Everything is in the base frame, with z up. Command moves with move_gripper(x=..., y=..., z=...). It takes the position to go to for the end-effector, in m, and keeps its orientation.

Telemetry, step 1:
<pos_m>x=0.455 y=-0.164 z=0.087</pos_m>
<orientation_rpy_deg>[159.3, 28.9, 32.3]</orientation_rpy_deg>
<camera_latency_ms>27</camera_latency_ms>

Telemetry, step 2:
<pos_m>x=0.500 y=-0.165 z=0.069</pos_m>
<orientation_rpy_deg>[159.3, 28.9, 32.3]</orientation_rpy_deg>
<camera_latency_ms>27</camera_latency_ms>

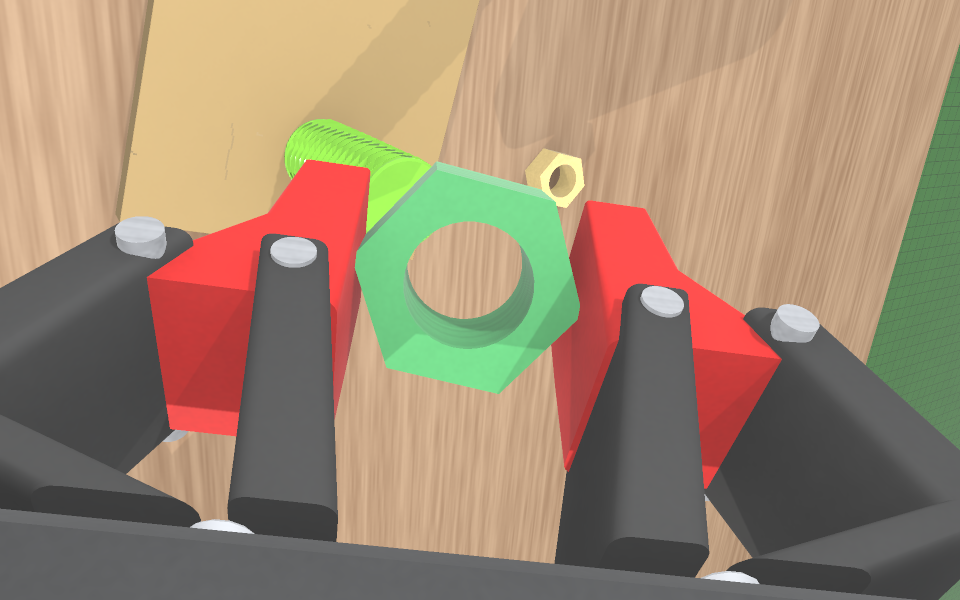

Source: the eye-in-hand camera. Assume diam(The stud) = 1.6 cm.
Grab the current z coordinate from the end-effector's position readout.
0.069 m

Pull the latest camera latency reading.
27 ms

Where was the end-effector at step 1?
x=0.455 y=-0.164 z=0.087
